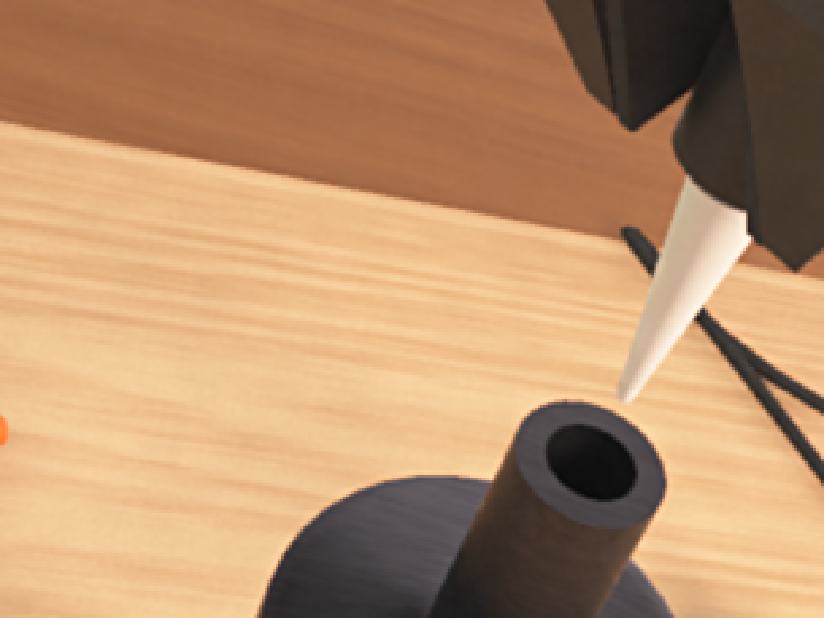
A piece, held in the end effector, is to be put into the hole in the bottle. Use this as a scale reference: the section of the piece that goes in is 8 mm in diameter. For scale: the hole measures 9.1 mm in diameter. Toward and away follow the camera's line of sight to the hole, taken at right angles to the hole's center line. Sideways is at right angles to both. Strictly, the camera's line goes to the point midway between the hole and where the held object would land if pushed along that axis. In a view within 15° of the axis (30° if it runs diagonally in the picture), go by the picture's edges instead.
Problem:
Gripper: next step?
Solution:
It's lined up and straight, so guide it straight in.

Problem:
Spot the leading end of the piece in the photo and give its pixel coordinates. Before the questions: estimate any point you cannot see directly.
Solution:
(623,396)

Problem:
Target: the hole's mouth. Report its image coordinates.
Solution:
(591,462)

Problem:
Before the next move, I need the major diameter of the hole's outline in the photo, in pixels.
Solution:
98

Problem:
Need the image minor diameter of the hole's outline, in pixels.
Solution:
69

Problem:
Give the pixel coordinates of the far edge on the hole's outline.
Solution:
(607,432)

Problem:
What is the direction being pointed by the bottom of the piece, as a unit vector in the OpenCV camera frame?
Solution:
[-0.32, 0.76, 0.57]

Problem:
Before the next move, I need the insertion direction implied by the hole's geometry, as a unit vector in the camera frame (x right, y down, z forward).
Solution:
[-0.33, 0.75, 0.57]

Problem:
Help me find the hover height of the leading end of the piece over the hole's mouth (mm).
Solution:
9.4

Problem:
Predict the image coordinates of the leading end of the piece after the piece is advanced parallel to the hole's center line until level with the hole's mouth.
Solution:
(588,463)

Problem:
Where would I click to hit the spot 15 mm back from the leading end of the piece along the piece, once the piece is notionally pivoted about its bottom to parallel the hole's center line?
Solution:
(685,279)

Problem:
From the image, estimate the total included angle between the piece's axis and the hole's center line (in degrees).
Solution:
0
